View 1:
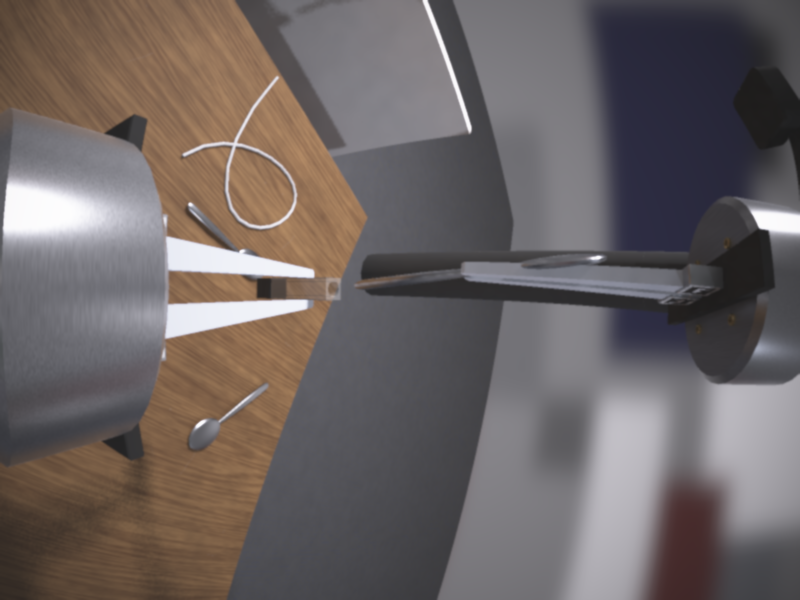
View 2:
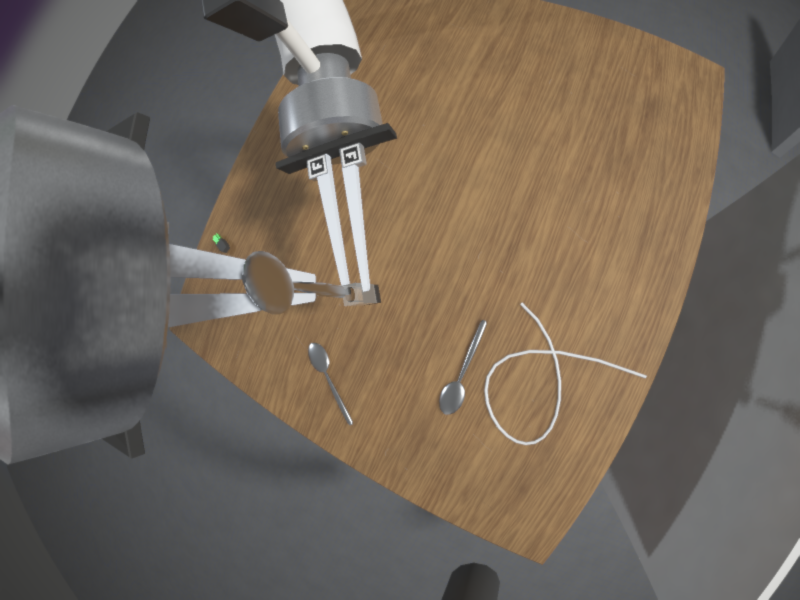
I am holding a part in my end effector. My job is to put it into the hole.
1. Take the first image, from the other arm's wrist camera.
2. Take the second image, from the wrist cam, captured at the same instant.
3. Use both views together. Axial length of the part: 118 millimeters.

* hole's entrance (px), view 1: (333, 288)
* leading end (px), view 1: (356, 285)
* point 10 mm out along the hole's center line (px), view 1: (350, 289)
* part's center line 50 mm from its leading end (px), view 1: (455, 273)
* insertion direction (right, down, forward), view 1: [-0.94, -0.02, 0.35]
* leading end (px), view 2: (343, 292)
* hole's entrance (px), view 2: (349, 294)
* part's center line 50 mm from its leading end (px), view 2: (313, 288)
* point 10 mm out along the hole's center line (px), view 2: (343, 294)
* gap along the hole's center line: 14 mm
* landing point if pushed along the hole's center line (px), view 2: (351, 292)
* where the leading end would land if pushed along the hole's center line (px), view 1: (332, 285)
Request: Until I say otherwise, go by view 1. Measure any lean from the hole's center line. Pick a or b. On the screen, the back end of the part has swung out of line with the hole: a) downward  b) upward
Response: b
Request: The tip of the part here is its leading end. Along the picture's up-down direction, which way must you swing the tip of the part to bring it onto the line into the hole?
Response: Upward
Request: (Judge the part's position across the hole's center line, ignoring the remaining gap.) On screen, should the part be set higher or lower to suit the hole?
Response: lower
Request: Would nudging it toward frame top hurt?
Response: Yes
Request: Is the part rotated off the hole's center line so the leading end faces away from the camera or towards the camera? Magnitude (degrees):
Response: 0°
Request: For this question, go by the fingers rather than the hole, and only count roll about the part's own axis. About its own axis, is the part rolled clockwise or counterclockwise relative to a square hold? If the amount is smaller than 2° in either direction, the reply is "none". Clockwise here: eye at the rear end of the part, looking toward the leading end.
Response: counterclockwise
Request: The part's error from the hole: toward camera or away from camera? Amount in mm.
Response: Toward camera, 1 mm.
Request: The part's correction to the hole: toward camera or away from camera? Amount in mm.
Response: Away from camera, 1 mm.
